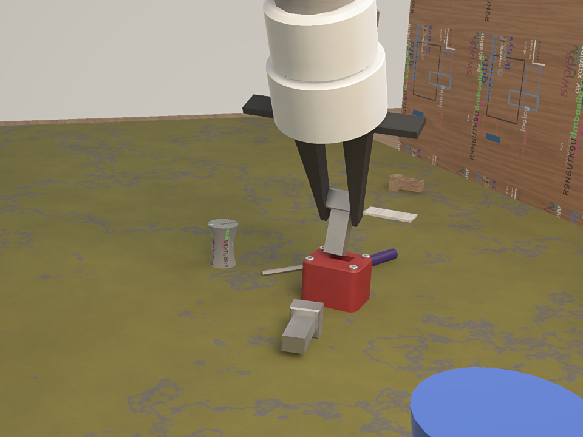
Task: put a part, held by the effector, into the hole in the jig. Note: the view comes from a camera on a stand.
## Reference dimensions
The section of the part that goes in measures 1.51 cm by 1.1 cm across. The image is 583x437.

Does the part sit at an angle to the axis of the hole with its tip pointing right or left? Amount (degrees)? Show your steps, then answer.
Tip at (334, 253)
30 mm back along its center line: (341, 215)
If it were straight, that would be at (337, 216)
The difference has a component of 4.8 px right
At about 1.32 px/mm, that's 4.8 / 1.32 = 3.6 mm
Its top leans asin(3.6 / 30) = 7° that way, so its tip points left
Answer: left, 7°
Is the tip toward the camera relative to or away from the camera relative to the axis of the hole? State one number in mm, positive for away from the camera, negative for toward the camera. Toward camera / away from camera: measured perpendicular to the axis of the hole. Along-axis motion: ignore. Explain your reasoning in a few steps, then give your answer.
Tip at (334, 253), hole at (341, 257)
Gap along the axis ≈ 1.9 mm
Pushed straight in, it lands at (334, 255)
Its miss has a component of 0.7 px away from the camera
Scale that way ≈ 0.45 px/mm
Offset = 0.7 / 0.45 = 1.6 mm
Answer: 1.6
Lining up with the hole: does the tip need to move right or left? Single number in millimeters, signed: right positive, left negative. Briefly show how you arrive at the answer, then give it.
Tip at (334, 253), hole at (341, 257)
Gap along the axis ≈ 1.9 mm
Pushed straight in, it lands at (334, 255)
Its miss has a component of 7.2 px left
Scale that way ≈ 1.31 px/mm
Offset = 7.2 / 1.31 = 5.5 mm
Answer: 5.5
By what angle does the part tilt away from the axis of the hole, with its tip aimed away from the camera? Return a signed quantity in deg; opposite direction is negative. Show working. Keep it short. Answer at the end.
If it were straight, the part would be seen about 70° from end-on
It's seen about 85° from end-on
Its top leans 85 - 70 = 15° away from the camera, so its tip points toward the camera
Answer: -15
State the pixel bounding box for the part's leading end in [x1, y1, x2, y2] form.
[323, 251, 346, 255]
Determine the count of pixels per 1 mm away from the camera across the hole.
0.5
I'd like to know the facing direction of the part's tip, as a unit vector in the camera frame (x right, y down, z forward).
[-0.18, 0.98, 0.04]
